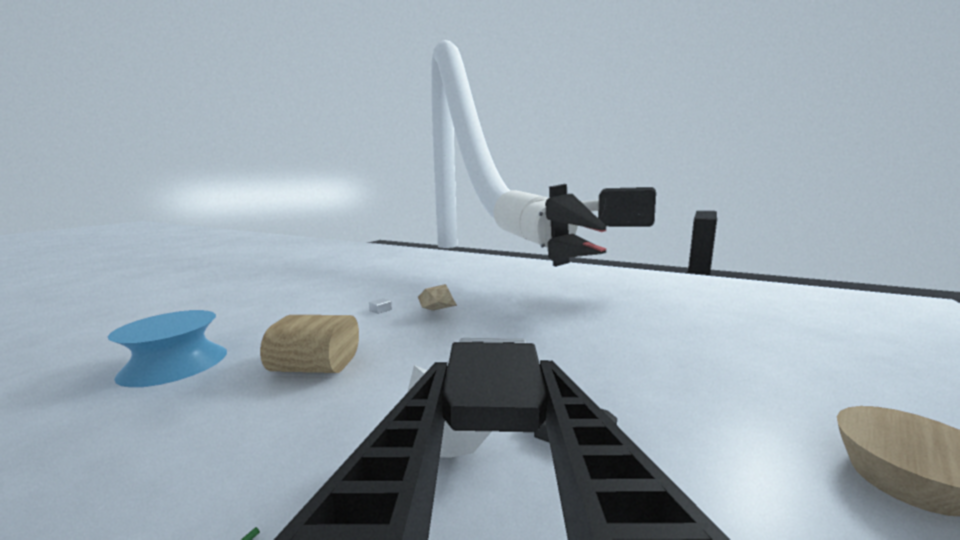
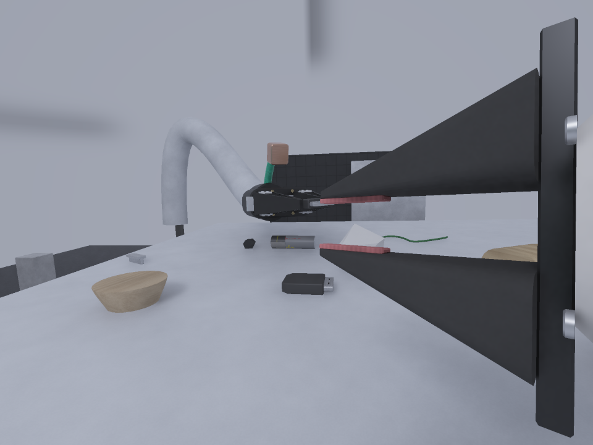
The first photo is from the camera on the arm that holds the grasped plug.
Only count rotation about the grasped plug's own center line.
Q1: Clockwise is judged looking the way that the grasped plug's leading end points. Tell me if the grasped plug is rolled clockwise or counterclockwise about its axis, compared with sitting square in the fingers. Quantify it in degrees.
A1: clockwise, 2°
